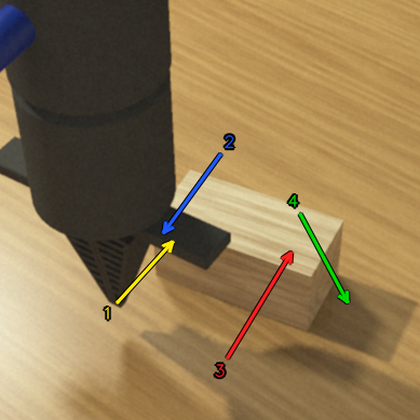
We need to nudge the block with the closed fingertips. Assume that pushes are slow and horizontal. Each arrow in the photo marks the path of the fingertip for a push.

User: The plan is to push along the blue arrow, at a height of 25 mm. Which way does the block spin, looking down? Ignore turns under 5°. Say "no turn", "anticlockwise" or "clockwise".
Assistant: anticlockwise
